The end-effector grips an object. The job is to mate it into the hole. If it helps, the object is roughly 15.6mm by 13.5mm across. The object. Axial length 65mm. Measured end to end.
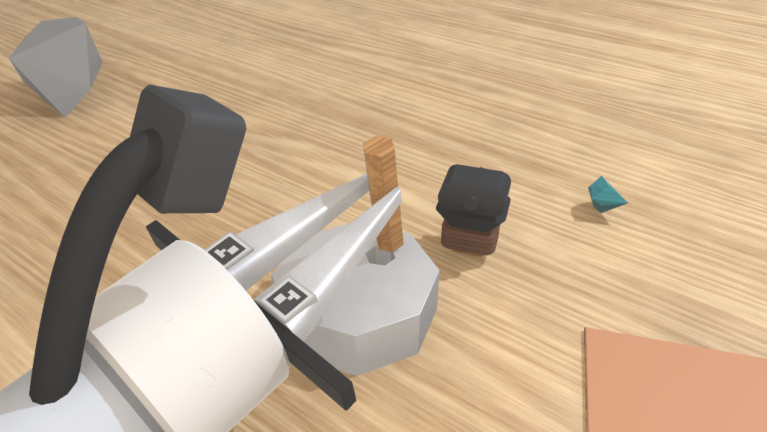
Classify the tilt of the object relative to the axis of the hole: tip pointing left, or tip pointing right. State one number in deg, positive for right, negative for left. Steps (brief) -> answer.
Tip at (389, 241)
50 mm back along its center line: (381, 171)
If it were straight, that would be at (390, 161)
The difference has a component of 8.7 px left
At about 2.08 px/mm, that's 8.7 / 2.08 = 4.2 mm
Its back end leans asin(4.2 / 50) = 5° that way, so its tip points right
So: 5
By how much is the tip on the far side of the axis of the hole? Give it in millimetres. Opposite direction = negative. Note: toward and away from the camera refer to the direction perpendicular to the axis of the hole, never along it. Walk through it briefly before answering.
Tip at (389, 241), hole at (380, 255)
Gap along the axis ≈ 3.3 mm
Pushed straight in, it lands at (389, 246)
Its miss has a component of 9.1 px away from the camera
Scale that way ≈ 1.21 px/mm
Offset = 9.1 / 1.21 = 7.5 mm
So: 7.5
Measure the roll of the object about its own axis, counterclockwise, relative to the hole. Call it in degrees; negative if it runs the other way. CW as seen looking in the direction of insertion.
-7
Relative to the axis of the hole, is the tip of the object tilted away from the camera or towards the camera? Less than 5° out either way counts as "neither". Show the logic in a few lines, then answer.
Tip at (389, 241)
50 mm back along its center line: (381, 171)
If it were straight, that would be at (390, 161)
The difference has a component of 8.1 px towards the camera
At about 1.11 px/mm, that's 8.1 / 1.11 = 7.3 mm
Its back end leans asin(7.3 / 50) = 8° that way, so its tip points away from the camera
So: away
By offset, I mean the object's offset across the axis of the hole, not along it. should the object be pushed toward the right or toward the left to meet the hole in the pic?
toward the left
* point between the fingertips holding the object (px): (386, 185)
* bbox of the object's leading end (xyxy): [376, 231, 403, 252]
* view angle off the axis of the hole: 49°
